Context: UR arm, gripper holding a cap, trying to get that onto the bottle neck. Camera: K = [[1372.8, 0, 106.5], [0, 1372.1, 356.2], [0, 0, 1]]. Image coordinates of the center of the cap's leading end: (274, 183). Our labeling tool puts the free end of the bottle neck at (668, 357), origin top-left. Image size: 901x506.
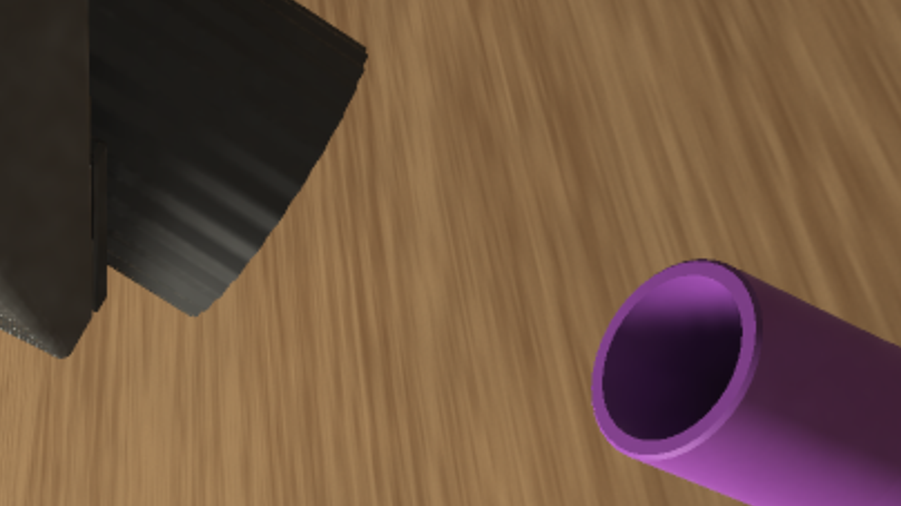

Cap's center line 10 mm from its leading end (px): (153, 106)
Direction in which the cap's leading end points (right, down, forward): [0.85, 0.52, 0.11]
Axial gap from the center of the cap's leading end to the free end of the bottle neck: 37.5 mm

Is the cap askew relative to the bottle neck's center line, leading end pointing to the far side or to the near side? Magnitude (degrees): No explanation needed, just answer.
Near side, 17°

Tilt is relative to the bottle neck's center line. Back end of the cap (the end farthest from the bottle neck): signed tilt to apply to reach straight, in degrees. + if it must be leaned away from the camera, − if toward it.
-17°

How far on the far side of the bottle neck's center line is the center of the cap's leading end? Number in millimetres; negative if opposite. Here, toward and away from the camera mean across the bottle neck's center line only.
+0.4

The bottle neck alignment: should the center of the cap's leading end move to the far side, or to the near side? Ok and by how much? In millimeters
Near side, 0.4 mm
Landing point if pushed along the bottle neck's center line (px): (665, 355)
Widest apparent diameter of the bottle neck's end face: 216 px
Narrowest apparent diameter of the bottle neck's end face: 151 px
